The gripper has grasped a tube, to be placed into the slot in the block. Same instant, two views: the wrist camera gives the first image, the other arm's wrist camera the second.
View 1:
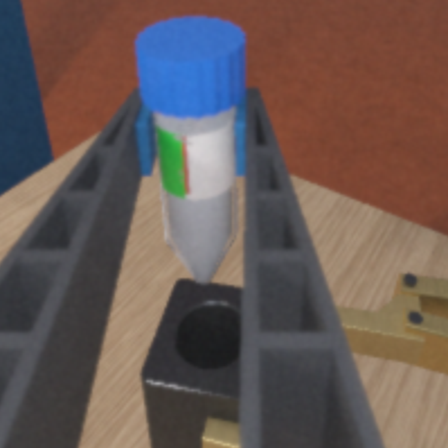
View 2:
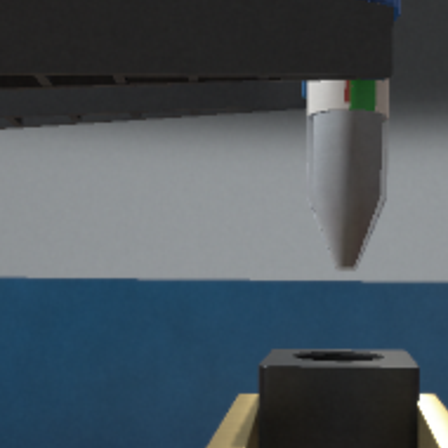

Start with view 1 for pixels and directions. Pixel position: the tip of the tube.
(203,277)
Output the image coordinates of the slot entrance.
(212,333)
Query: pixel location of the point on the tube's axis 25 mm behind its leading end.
(199,204)
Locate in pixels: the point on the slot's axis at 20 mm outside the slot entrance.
(210,282)
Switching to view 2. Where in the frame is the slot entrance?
(338,356)
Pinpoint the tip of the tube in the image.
(345,270)
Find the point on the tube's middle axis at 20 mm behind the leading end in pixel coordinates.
(346,183)
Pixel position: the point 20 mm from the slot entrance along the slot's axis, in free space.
(339,269)
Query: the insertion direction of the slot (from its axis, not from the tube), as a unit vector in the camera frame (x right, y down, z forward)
[-0.01, 0.99, 0.11]
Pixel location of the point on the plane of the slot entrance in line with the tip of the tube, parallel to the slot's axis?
(344,355)
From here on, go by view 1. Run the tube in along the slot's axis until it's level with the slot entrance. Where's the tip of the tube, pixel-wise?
(206,327)
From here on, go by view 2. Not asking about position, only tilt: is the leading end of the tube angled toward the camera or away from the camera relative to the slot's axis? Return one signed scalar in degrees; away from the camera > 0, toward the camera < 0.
0
